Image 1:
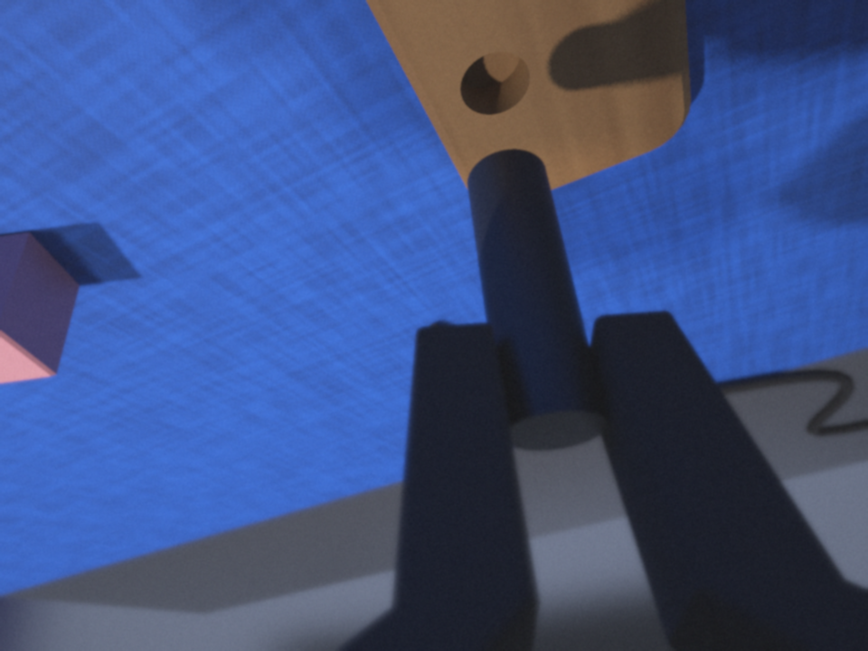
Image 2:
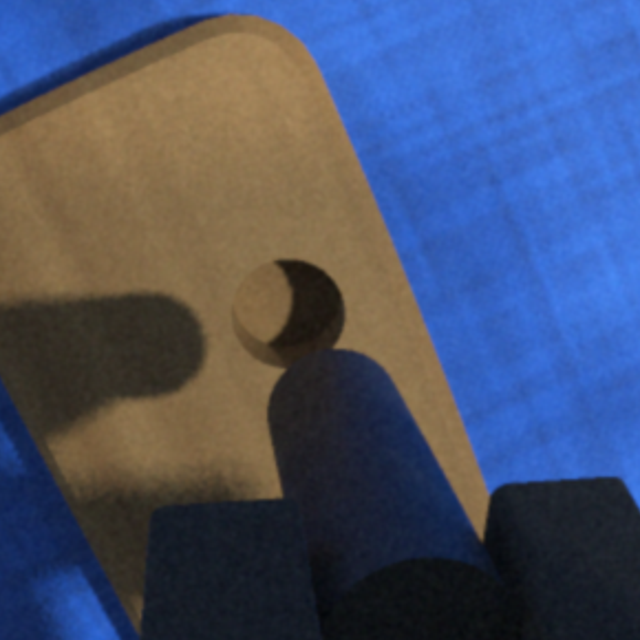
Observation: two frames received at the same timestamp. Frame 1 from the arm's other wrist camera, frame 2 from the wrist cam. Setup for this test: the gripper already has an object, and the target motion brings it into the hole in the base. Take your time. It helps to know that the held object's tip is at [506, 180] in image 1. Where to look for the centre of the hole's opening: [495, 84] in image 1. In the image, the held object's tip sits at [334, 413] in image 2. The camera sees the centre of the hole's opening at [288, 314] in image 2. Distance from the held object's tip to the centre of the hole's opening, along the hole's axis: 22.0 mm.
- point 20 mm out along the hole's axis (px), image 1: [522, 176]
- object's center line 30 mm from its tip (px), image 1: [547, 393]
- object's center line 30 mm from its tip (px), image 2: [405, 608]
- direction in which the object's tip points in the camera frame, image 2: [0.01, -0.40, 0.92]
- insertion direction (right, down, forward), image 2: [0.07, -0.42, 0.90]
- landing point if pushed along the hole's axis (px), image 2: [317, 330]
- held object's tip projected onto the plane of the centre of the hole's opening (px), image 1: [477, 77]
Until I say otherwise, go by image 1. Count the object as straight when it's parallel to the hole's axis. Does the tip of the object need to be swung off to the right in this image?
No.
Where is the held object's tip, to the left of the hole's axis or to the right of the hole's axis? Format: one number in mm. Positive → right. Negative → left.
-2
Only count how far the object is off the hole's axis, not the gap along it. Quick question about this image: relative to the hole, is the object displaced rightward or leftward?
It's displaced leftward.
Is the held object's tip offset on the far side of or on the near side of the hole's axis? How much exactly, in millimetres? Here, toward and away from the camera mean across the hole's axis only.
near side, 2 mm
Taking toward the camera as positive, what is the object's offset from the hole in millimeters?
2 mm
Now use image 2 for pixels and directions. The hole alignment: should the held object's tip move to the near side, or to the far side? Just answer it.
near side
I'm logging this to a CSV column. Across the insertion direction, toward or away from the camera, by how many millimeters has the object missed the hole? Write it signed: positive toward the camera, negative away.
-2
